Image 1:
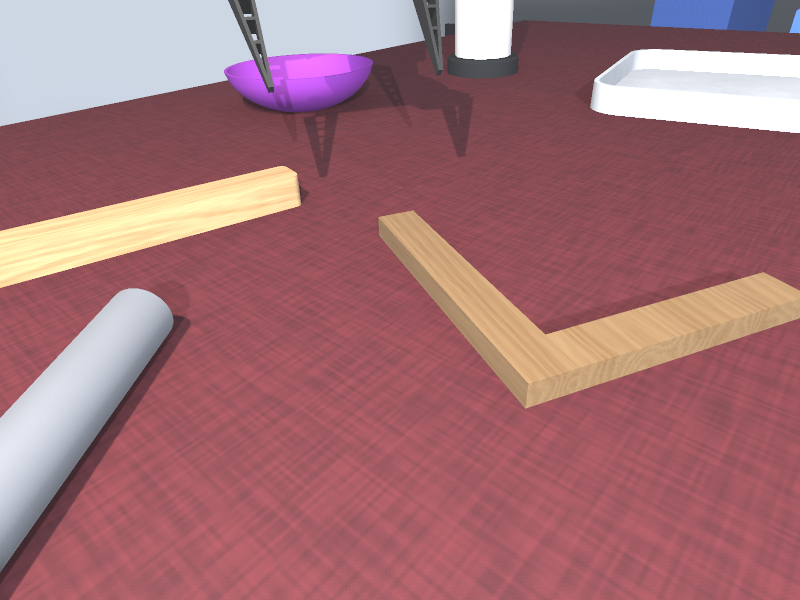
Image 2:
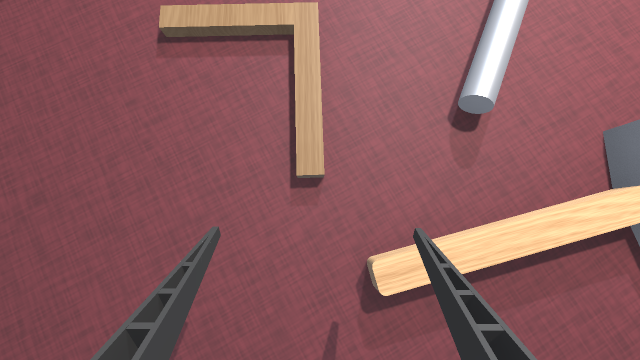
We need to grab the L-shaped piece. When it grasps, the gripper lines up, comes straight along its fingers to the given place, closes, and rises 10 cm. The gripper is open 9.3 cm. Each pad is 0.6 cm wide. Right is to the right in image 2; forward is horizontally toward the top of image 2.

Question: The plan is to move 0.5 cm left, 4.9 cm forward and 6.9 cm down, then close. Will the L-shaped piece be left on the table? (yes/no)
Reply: no

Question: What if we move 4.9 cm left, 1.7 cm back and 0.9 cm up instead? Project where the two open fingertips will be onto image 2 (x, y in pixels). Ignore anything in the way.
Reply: (96, 271) and (311, 272)

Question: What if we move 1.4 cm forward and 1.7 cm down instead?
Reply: (232, 203) and (401, 205)
